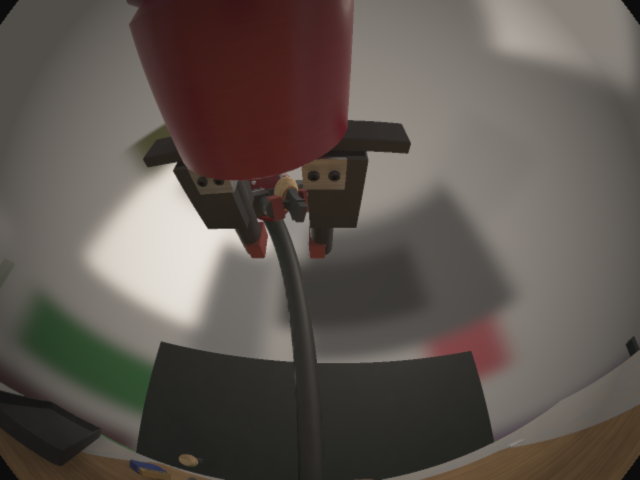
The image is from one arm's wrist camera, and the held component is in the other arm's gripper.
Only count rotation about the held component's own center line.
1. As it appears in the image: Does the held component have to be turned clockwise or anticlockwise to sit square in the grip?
Anticlockwise
